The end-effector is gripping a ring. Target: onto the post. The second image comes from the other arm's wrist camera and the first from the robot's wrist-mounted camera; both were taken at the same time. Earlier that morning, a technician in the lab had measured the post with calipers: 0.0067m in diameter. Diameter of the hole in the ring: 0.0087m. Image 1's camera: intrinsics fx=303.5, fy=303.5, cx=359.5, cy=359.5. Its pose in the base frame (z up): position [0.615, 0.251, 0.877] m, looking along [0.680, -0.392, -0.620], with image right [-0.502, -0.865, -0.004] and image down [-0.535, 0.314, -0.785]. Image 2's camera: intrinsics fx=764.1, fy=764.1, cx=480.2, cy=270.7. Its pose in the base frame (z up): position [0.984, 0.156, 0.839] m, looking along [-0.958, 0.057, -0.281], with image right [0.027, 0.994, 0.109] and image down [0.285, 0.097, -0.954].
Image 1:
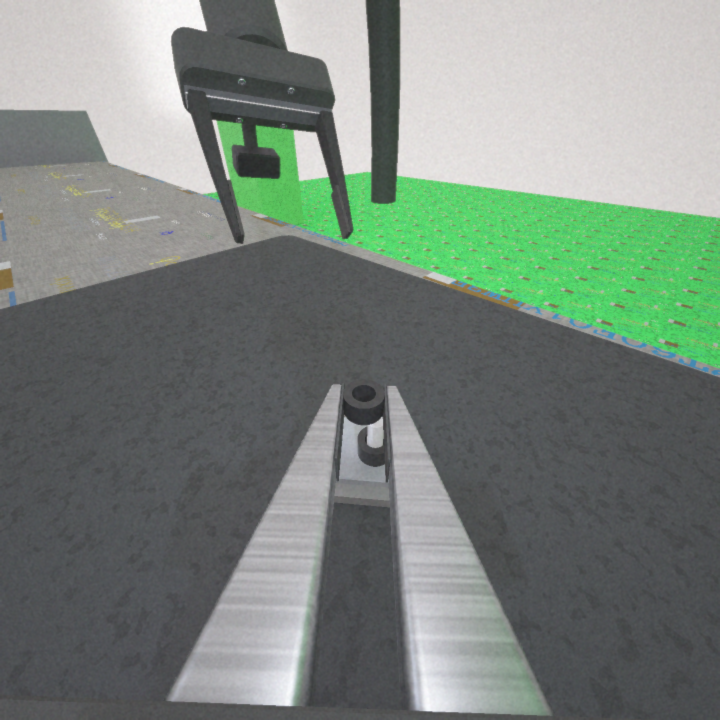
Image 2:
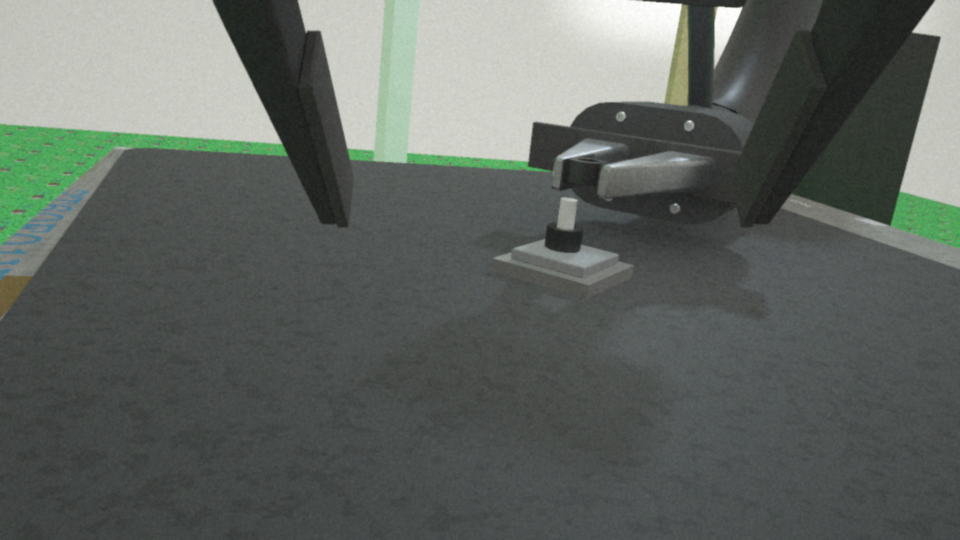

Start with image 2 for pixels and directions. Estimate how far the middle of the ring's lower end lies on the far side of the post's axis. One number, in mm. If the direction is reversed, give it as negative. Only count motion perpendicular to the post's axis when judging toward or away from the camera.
-0.5
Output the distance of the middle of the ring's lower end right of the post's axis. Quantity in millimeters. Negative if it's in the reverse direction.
5.1
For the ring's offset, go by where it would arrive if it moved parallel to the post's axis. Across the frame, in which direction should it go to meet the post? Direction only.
left
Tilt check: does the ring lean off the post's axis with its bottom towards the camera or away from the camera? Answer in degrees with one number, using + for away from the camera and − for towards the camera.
0
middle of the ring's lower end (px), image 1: (363, 410)
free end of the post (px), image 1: (375, 421)
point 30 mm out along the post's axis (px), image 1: (378, 361)
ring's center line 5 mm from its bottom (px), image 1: (363, 401)
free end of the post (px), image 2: (569, 199)
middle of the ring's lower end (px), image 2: (584, 182)
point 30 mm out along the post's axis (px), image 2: (580, 124)
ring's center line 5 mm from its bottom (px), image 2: (586, 170)
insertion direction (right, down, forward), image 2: [-0.11, 0.95, 0.28]
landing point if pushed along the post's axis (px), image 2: (581, 201)
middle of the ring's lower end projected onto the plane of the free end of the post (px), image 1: (363, 423)
